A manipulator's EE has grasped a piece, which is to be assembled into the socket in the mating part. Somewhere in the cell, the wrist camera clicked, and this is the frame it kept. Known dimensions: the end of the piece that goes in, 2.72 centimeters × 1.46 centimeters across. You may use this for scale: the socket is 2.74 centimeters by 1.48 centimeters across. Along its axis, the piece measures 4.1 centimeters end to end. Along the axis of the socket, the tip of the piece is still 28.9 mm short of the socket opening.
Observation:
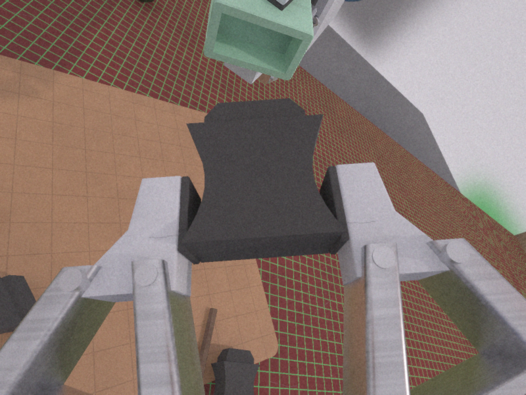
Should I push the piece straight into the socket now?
No. Tilt the piece's tail end 5° to the left, pivoting on its leading end. Turn it 21° clockwise, as seen from its tail end. Then guide it straight in.
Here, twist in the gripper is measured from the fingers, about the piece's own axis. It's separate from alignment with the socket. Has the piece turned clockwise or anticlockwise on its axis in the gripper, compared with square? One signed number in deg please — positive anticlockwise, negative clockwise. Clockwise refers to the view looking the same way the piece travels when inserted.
0
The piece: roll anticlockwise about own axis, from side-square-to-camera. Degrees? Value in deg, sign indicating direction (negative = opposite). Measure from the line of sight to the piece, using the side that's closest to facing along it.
0
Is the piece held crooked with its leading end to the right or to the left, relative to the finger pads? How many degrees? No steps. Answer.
0°
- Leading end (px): (254, 113)
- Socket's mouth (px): (256, 46)
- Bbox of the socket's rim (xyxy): [212, 12, 302, 73]
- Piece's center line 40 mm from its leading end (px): (263, 243)
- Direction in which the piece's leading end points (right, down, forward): [-0.07, -0.91, 0.40]
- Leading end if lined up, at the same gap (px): (254, 113)
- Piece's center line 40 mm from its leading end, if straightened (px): (250, 242)
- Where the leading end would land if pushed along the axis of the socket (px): (256, 46)
